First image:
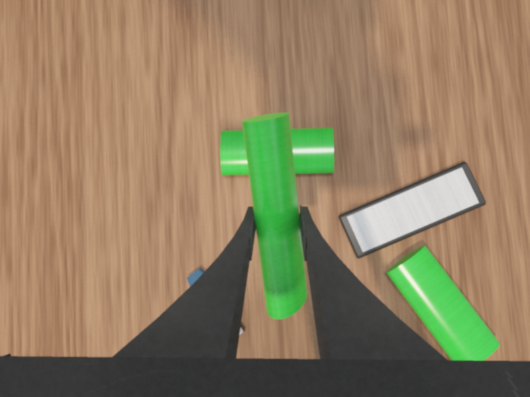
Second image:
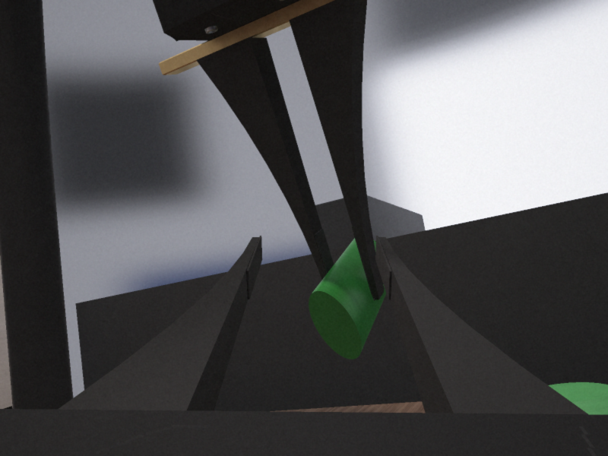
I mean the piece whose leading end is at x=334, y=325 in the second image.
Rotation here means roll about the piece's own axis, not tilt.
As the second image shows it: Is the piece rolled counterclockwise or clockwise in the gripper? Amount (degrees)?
counterclockwise, 16 degrees
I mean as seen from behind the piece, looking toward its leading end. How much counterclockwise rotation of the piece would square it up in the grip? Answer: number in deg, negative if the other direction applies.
16
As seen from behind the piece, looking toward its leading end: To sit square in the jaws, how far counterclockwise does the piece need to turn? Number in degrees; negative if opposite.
16
